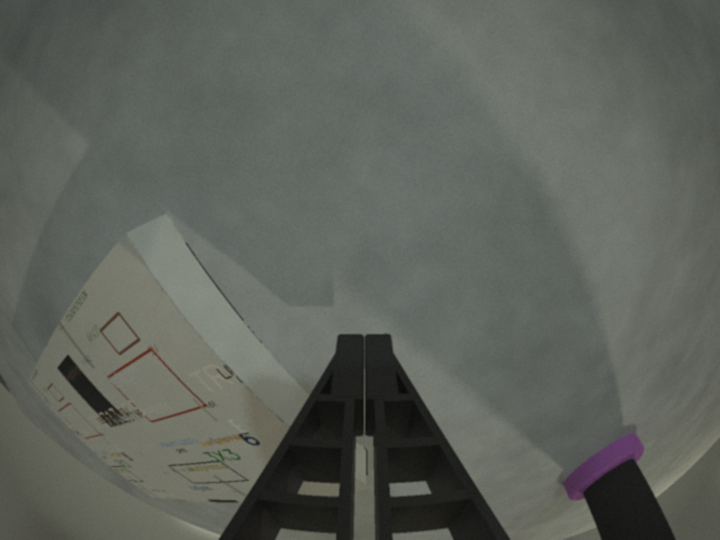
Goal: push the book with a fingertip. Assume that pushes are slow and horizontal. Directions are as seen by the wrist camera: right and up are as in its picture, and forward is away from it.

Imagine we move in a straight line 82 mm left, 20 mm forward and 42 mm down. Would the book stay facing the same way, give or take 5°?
Yes
